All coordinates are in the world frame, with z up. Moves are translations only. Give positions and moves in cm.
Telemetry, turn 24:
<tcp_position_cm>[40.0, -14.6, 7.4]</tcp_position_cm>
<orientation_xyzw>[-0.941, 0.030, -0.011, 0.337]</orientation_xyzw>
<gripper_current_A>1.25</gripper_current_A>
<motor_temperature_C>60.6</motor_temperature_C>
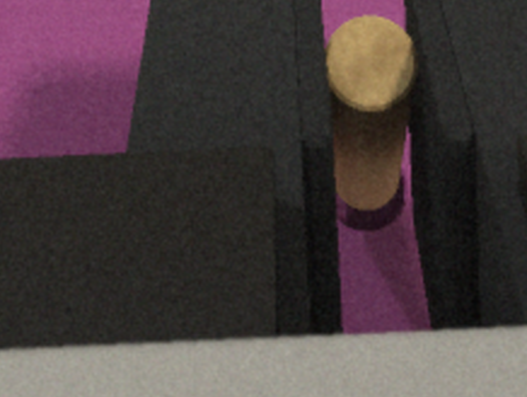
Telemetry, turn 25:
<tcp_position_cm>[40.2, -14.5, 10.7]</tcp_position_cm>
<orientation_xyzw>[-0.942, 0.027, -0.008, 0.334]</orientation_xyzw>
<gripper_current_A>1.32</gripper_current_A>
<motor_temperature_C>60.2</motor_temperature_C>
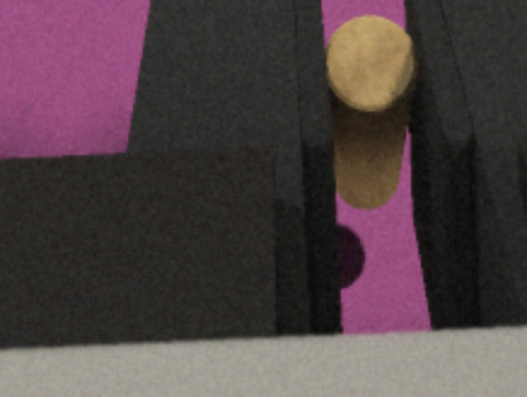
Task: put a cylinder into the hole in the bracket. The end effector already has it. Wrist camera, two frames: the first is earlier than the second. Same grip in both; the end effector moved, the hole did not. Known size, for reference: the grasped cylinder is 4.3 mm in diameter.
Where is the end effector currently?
[40.2, -14.5, 10.7]

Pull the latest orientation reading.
[-0.942, 0.027, -0.008, 0.334]

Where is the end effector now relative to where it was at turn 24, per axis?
[0.2, 0.1, 3.3]
